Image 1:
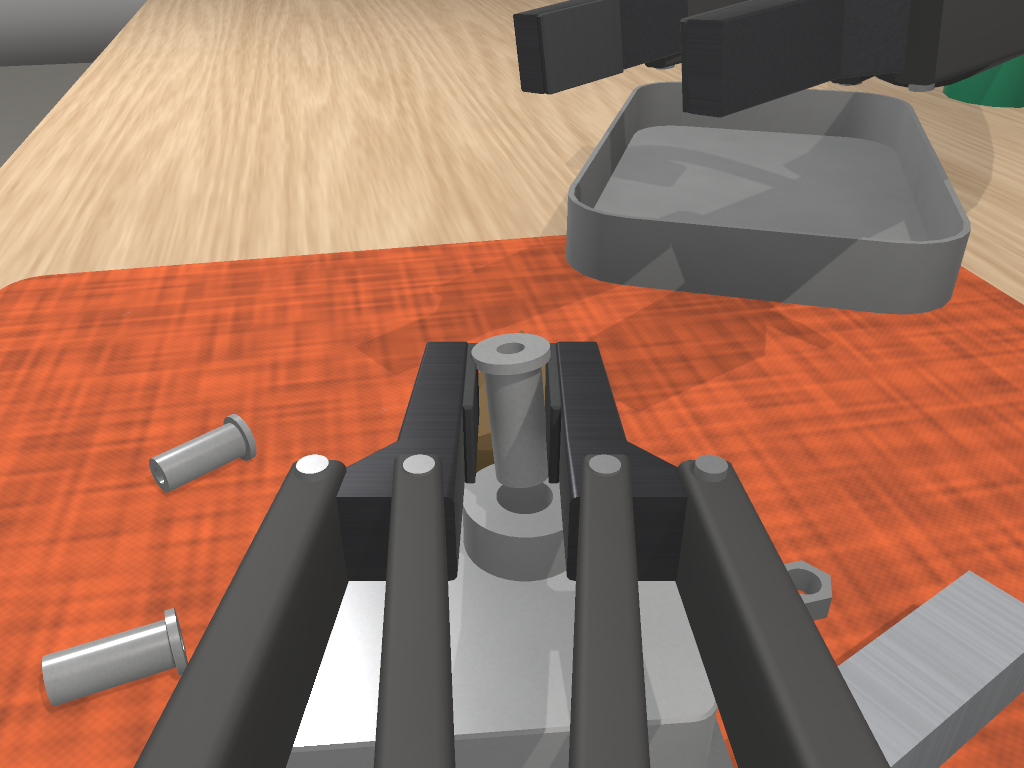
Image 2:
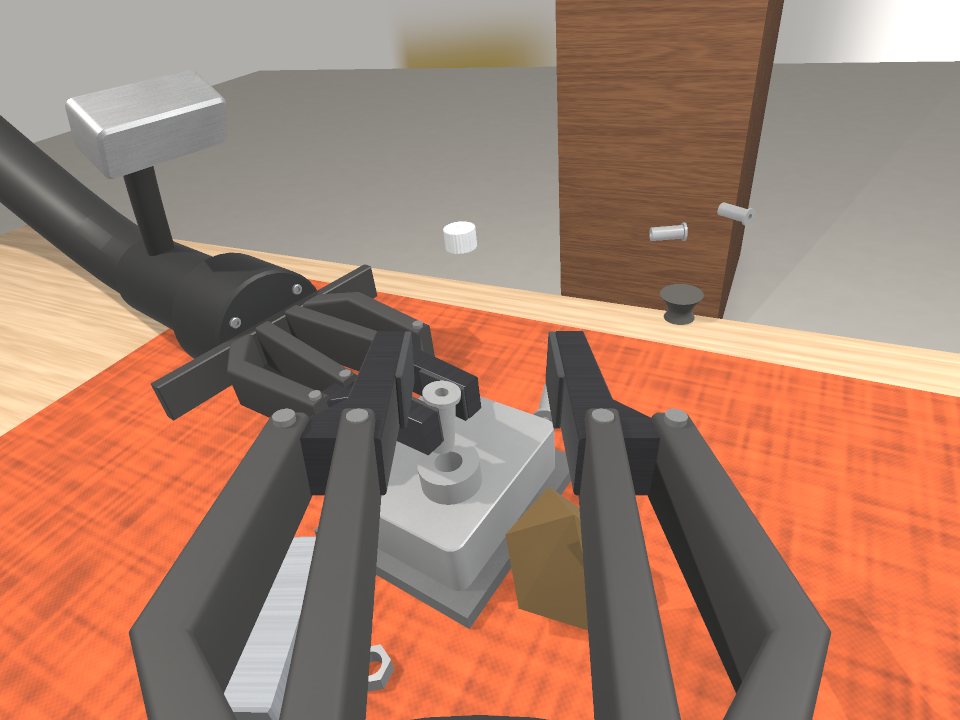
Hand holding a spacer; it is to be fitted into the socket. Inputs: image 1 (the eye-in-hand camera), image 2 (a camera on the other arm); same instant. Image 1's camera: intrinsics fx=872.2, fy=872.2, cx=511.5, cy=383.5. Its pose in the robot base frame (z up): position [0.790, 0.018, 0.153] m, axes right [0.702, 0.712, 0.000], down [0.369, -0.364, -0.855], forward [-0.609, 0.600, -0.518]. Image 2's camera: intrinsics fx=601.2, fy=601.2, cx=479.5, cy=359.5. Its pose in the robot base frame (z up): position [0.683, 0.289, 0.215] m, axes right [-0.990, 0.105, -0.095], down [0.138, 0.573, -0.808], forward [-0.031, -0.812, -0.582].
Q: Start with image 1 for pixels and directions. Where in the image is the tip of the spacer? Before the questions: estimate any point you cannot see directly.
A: x=523, y=473

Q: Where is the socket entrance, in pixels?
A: x=524, y=495

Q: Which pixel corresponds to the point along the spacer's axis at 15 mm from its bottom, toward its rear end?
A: x=516, y=404

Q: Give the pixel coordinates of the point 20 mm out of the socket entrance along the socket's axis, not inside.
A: x=525, y=411

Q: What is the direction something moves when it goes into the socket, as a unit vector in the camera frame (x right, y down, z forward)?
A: [0.00, 0.86, 0.52]

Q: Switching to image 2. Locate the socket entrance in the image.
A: x=448, y=461

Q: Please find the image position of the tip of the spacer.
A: x=441, y=444

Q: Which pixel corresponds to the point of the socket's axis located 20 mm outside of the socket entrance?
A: x=441, y=424

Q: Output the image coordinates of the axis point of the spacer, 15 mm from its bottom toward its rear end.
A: x=441, y=415

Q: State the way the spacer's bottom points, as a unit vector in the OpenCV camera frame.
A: [-0.04, 0.81, 0.58]

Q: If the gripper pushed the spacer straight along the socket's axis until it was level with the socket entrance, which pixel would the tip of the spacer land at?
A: x=443, y=458

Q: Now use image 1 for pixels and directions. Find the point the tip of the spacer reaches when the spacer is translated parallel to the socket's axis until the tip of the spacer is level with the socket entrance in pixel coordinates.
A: x=522, y=504

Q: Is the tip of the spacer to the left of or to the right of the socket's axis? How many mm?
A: 0.4 mm left

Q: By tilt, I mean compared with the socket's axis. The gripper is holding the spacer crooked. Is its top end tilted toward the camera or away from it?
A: away

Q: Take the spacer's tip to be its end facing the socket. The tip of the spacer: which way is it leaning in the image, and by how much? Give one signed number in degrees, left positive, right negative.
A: -5°

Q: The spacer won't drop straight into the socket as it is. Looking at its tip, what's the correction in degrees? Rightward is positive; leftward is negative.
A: -5°

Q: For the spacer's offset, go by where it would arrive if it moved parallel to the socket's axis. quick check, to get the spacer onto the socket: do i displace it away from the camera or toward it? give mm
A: away from the camera, 2.7 mm

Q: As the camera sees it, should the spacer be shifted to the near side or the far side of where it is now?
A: the far side

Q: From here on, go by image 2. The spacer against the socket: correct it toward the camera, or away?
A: toward the camera

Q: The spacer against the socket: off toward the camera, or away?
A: away
